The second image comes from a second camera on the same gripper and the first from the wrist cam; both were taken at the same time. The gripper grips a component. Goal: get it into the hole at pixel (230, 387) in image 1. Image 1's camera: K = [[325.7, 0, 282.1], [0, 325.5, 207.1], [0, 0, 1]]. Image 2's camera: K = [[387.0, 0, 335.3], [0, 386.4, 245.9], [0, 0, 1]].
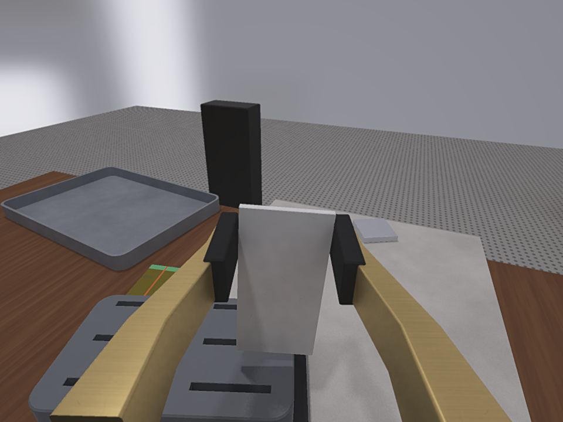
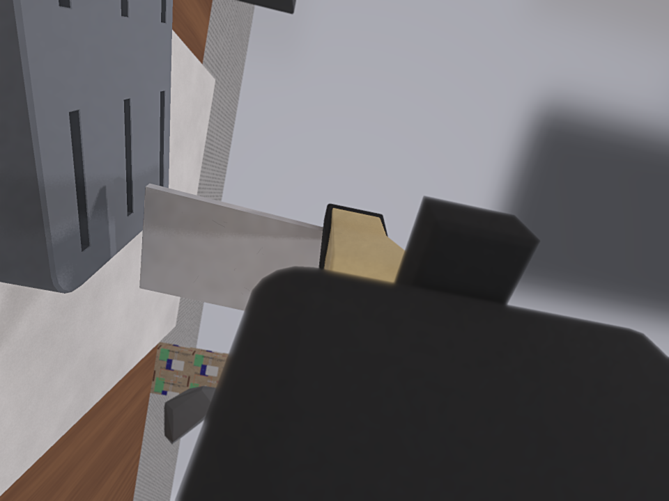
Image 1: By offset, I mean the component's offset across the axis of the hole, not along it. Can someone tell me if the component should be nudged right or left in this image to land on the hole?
It should be nudged left.

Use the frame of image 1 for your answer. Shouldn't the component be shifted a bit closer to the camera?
Yes

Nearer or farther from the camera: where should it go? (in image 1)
nearer

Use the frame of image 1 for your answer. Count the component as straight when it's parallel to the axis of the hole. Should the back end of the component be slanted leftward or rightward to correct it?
It should be slanted leftward.
